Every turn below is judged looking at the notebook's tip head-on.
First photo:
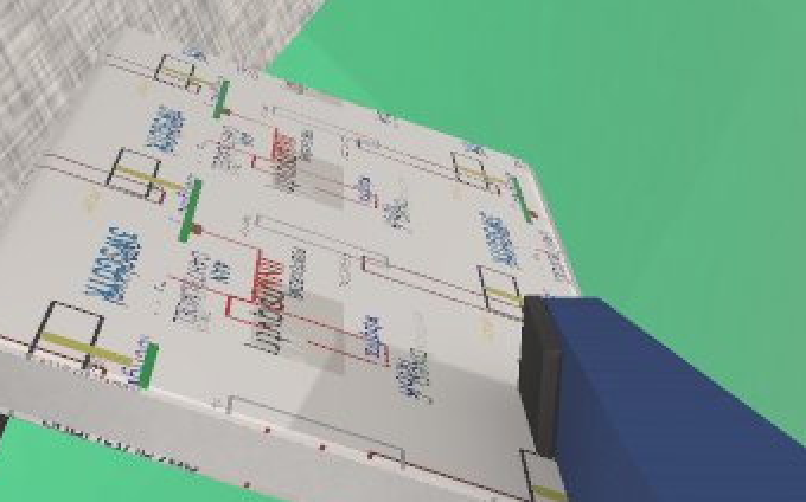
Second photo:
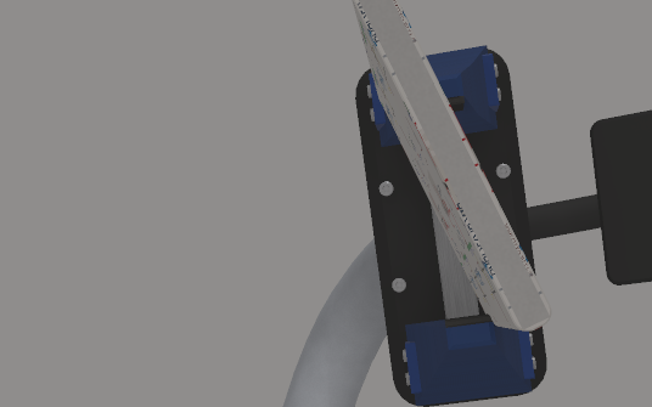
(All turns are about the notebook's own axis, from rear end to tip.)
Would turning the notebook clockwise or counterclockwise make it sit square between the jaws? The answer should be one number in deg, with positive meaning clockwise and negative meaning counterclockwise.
18
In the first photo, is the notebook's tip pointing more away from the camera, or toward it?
Away
